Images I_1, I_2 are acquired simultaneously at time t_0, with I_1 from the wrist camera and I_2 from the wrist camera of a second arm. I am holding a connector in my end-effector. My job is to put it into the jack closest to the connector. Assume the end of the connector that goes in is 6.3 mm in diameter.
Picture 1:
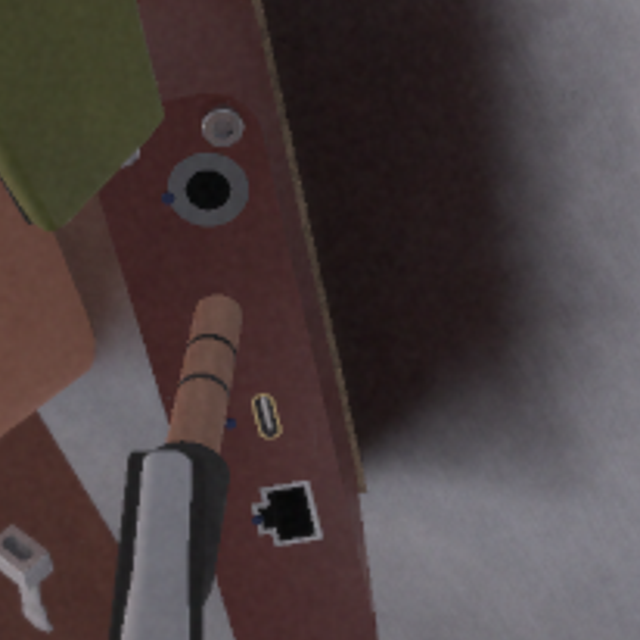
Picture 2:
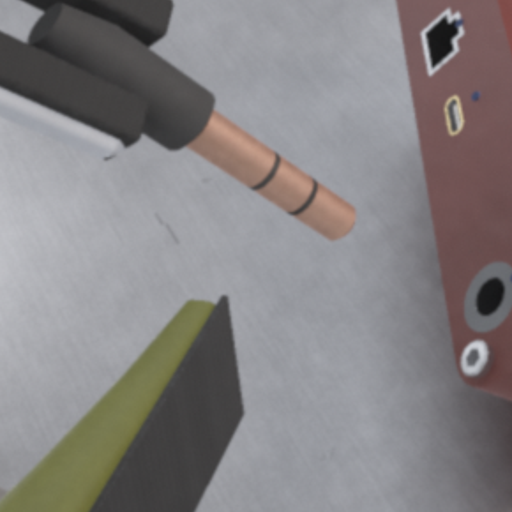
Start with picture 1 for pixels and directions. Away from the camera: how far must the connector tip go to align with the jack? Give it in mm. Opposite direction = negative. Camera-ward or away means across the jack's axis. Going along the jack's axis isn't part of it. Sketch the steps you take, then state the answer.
Picture 1: tip at [219, 309], jack at [208, 189]
Picture 2: tip at [344, 225], jack at [490, 296]
Let g be the gap along the axis, d the offset away from picture 1's camera, and s the offset to the right in picture 1
s ≈ 2.0 mm
In picture 1 it looks 15.8 mm out along the axis: 0.46 g + 0.89 d - 0.01 s = 15.8
In picture 2 it looks 25.0 mm out along the axis: 0.77 g + 0.36 d + 0.53 s = 25.0
Solving: g = 30.0 mm, d = 2.2 mm
So: -2.2
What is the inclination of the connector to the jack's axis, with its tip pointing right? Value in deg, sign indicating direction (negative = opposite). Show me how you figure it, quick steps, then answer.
Tip at [219, 309]
20 mm back along its center line: [199, 412]
If it were straight, that would be at [218, 401]
The difference has a component of 19.0 px left
At about 8.36 px/mm, that's 19.0 / 8.36 = 2.3 mm
Its tail end leans asin(2.3 / 20) = 7° that way, so its tip points right
So: 7
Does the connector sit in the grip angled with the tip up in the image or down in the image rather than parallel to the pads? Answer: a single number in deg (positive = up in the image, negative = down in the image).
6
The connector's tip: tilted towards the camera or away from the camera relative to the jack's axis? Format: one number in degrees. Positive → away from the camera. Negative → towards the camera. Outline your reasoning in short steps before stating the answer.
If it were straight, the connector would be seen about 33° from end-on
It's seen about 38° from end-on
Its tail end leans 38 - 33 = 5° away from the camera, so its tip points towards the camera
So: -5
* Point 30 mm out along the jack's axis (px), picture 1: [204, 293]
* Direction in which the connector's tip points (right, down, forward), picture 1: [0.11, -0.56, 0.82]
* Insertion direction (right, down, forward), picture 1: [0.00, -0.49, 0.87]
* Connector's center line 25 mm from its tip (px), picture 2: [218, 140]
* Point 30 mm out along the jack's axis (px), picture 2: [351, 234]
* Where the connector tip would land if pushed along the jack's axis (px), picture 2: [481, 287]
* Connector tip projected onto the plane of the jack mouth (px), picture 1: [221, 204]
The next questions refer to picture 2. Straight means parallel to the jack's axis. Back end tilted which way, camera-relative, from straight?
Toward the camera.
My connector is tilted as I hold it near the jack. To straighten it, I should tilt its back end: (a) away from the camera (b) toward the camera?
a
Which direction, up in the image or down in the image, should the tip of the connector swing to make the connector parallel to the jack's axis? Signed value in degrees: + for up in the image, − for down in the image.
8
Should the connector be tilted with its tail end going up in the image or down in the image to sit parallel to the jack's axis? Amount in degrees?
8° down
